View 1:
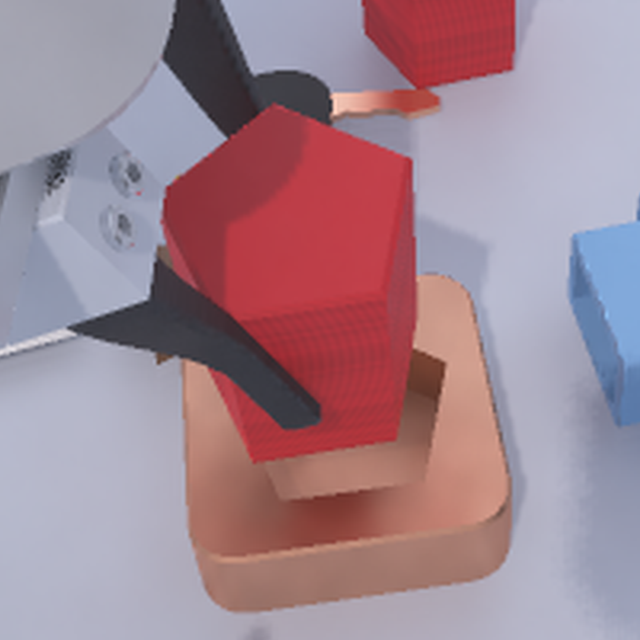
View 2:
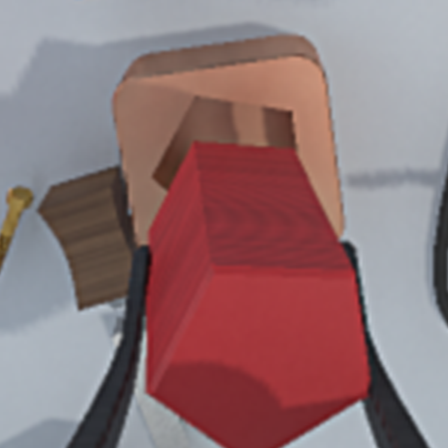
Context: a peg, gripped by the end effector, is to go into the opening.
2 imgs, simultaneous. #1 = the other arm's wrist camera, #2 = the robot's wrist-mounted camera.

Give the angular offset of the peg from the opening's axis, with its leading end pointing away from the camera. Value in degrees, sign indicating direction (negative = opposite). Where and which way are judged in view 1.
8

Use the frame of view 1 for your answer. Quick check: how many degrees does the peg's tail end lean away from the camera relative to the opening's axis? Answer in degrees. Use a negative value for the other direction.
-8
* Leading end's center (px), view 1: (313, 365)
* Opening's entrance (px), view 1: (342, 406)
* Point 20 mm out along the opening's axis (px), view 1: (334, 340)
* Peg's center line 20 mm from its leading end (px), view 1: (303, 307)
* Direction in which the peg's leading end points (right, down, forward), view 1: [0.04, 0.59, 0.80]
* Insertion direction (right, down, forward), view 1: [0.05, 0.69, 0.72]
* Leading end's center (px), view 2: (233, 208)
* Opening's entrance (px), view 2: (232, 165)
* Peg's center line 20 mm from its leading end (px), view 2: (245, 259)
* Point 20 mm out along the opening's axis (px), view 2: (230, 207)
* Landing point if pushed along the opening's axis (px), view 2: (234, 180)
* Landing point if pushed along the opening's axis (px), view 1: (319, 409)
